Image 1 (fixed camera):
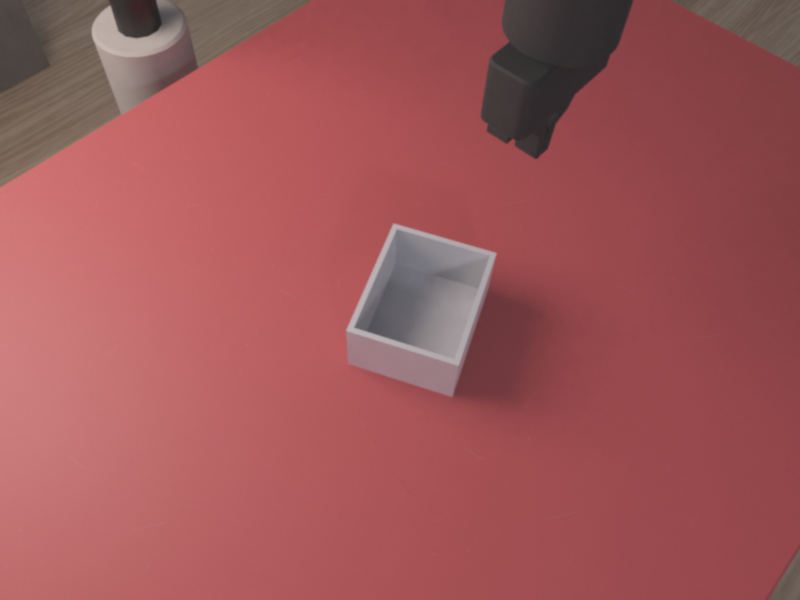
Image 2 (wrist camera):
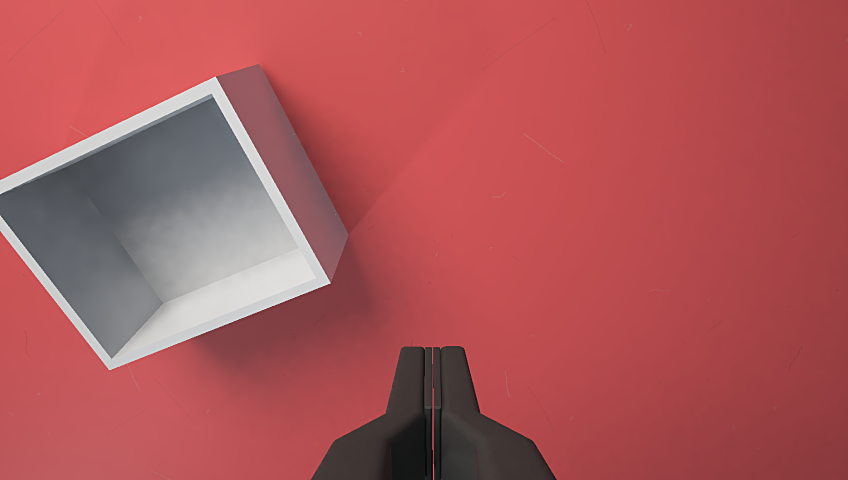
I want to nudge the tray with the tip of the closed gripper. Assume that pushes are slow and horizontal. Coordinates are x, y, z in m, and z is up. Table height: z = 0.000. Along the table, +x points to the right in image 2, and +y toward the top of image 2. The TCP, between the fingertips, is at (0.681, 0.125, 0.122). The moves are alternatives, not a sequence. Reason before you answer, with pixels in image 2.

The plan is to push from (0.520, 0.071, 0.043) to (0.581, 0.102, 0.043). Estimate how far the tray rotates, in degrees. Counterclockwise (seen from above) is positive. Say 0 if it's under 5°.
Center of mass: (189, 212)
Path: (38, 366) to (174, 301)
Looking along the push, its line passes 0.024 m right of the center of mass.
Pushing on the right turns it counterclockwise.
Answer: 20

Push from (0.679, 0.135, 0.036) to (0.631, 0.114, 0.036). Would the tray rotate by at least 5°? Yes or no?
Center of mass: (189, 212)
Path: (427, 216) to (303, 266)
Looking along the push, its line passes 0.034 m left of the center of mass.
Pushing on the left turns it clockwise.
Answer: Yes

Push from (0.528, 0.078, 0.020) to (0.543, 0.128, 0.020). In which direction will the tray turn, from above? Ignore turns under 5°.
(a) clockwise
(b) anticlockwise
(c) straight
Center of mass: (189, 212)
Path: (87, 322) to (94, 217)
Looking along the push, its line passes 0.037 m left of the center of mass.
Pushing on the left turns it clockwise.
Answer: a

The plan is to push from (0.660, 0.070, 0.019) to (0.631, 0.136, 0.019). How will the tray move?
Center of mass: (189, 212)
Path: (384, 337) to (309, 198)
Looking along the push, its line passes 0.048 m right of the center of mass.
Pushing on the right turns it counterclockwise.
Answer: It slides, and turns counterclockwise by about 25° (seen from above).

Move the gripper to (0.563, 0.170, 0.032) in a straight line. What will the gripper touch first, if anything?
Path of the gripper's tip: (432, 380) to (103, 121)
Height above the table: 0.122 m to 0.032 m
After 0.128 m, a finger hits the tray at (141, 124).
Answer: The tray

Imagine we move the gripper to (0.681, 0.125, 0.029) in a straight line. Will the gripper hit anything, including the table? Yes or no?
Path of the gripper's tip: (432, 380) to (431, 234)
Height above the table: 0.122 m to 0.029 m
Nothing is in the way.
Answer: No

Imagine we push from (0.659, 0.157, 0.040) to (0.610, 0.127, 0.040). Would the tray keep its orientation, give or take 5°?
Center of mass: (189, 212)
Path: (369, 162) to (243, 238)
Looking along the push, its line passes 0.017 m left of the center of mass.
Pushing on the left turns it clockwise.
Answer: No.
